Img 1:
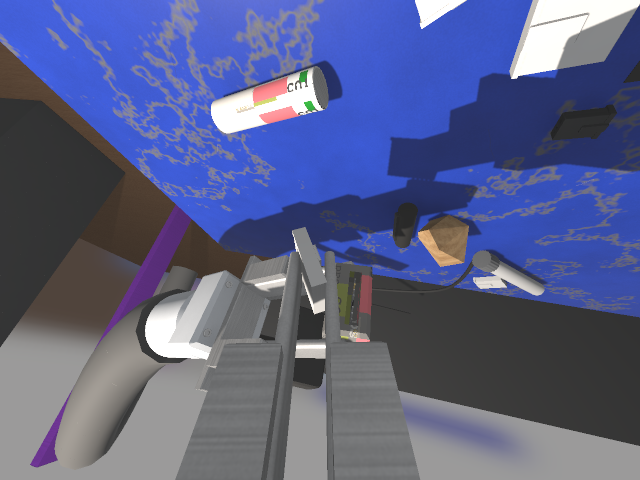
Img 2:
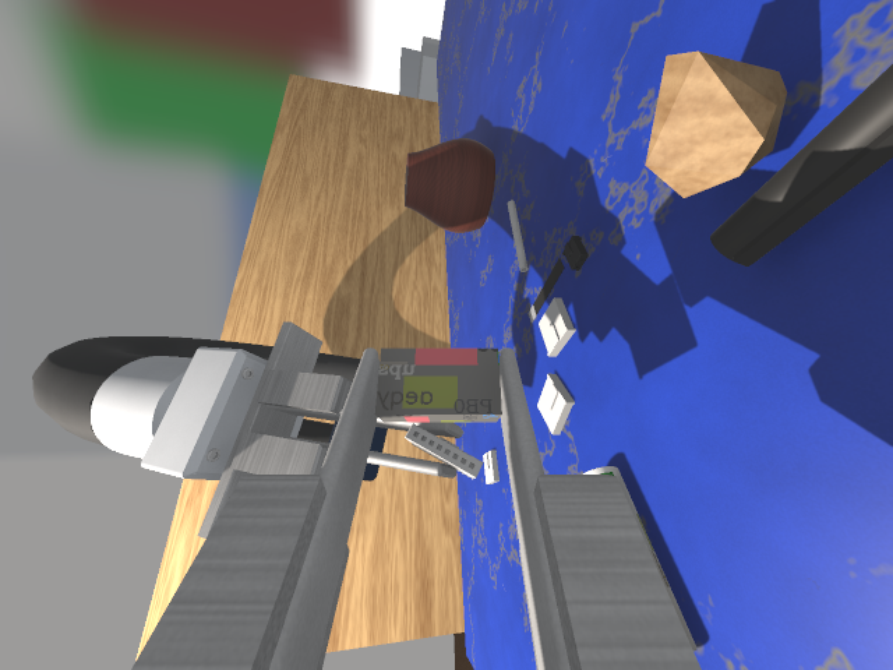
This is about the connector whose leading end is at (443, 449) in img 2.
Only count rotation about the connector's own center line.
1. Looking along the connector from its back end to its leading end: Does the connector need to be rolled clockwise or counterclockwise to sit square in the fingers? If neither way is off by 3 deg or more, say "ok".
clockwise

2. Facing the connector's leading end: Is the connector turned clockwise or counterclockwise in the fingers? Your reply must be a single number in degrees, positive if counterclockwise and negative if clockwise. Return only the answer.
-19

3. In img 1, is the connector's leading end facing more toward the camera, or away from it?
away

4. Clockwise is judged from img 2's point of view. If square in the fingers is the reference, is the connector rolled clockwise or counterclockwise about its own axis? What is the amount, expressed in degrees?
clockwise, 19 deg
